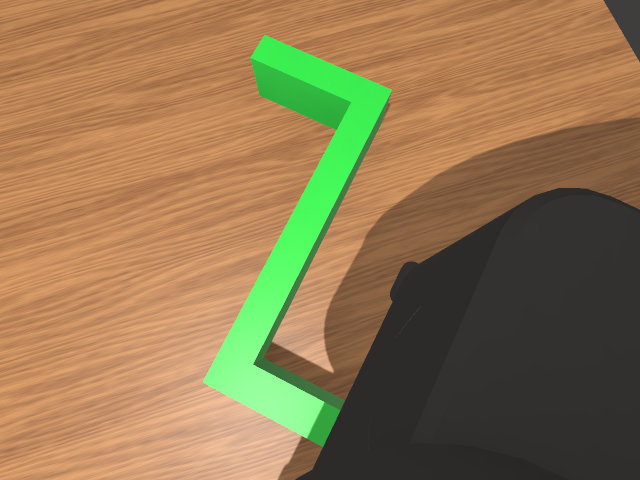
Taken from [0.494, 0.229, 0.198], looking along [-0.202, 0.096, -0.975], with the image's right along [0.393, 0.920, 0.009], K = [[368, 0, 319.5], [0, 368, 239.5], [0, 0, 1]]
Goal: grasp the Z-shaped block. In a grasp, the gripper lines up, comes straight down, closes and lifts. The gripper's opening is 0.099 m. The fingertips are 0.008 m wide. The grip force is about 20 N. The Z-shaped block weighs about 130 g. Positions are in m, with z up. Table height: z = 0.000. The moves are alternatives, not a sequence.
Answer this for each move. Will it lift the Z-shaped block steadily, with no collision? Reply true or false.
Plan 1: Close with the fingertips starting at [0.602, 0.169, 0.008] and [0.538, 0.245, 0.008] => false
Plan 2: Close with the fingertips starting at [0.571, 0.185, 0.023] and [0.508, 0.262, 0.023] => true
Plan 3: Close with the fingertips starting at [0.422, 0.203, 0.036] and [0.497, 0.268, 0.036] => false
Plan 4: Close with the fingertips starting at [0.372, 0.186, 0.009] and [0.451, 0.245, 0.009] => false
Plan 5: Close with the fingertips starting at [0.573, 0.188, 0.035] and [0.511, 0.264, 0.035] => false
